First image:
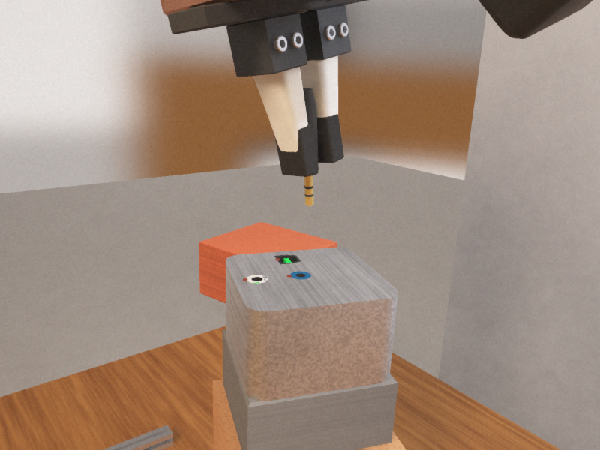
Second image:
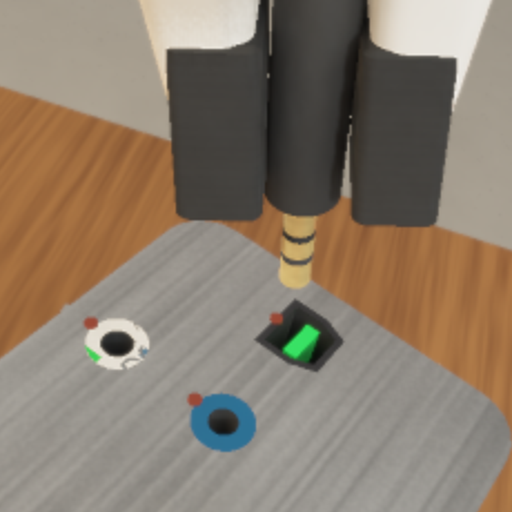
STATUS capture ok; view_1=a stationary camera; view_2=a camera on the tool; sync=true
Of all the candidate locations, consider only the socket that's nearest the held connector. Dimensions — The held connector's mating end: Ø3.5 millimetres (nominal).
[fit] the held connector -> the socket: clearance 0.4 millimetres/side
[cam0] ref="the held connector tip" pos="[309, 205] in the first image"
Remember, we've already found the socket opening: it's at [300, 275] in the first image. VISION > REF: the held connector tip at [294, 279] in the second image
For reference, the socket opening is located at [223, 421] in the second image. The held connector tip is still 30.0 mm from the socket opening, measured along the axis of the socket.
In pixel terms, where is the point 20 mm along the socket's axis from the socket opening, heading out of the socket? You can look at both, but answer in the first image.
[302, 230]
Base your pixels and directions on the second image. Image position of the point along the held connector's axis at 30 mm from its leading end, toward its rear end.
[313, 61]
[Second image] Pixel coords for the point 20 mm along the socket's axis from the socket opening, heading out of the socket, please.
[250, 326]
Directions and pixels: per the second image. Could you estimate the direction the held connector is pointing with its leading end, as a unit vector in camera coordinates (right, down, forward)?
[-0.07, 0.73, 0.68]
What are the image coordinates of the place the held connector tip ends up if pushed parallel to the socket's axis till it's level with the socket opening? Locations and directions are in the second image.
[246, 430]
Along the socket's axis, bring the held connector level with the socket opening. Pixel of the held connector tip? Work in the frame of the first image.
[306, 273]
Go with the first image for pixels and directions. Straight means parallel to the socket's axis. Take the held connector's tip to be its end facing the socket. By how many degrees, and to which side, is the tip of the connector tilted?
4.1° to the right
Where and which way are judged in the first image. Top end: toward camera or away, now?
toward
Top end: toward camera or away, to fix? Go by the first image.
away
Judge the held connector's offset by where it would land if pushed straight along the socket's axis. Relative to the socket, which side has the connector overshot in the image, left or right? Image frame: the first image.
Right
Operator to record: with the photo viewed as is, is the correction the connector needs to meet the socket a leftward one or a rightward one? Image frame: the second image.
Leftward
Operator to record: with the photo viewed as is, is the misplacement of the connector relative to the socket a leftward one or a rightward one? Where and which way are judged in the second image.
Rightward
